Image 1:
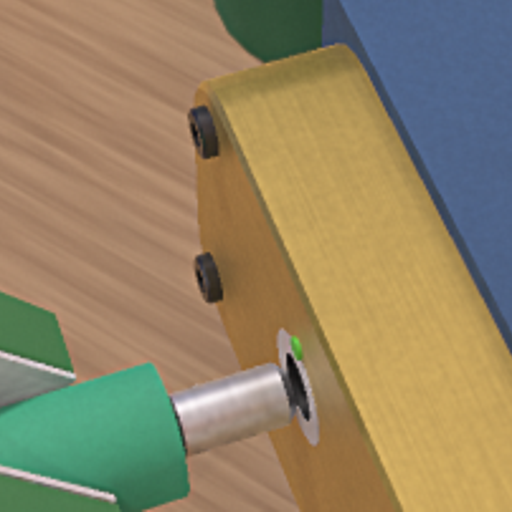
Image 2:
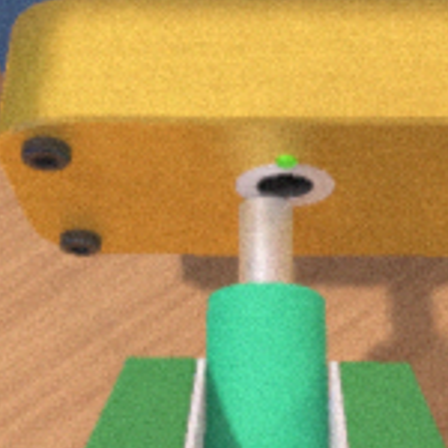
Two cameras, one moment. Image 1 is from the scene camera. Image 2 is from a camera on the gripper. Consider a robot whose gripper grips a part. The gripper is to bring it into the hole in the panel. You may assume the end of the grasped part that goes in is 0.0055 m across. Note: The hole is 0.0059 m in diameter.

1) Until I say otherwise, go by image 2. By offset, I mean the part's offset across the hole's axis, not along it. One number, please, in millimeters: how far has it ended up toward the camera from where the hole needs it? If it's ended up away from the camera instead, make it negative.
-3.2 mm
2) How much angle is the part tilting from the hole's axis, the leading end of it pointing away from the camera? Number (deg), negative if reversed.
0
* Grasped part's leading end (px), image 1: [288, 390]
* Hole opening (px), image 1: [298, 387]
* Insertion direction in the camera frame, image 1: [0.94, -0.23, 0.25]
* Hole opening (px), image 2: [284, 185]
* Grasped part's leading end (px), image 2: [265, 200]
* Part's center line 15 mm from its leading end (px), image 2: [266, 342]
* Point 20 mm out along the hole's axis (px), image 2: [286, 384]
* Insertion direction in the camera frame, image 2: [0.01, -0.86, 0.51]
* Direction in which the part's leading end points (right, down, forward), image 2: [0.01, -0.86, 0.51]
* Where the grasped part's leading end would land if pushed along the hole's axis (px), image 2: [265, 199]
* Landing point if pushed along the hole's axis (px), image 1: [290, 390]
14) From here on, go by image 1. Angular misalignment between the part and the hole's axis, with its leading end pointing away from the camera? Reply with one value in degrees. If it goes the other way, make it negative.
0
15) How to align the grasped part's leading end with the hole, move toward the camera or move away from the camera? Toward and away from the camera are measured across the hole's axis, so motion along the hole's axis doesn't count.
Toward
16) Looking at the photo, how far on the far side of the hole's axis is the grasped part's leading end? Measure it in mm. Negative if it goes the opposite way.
3.8
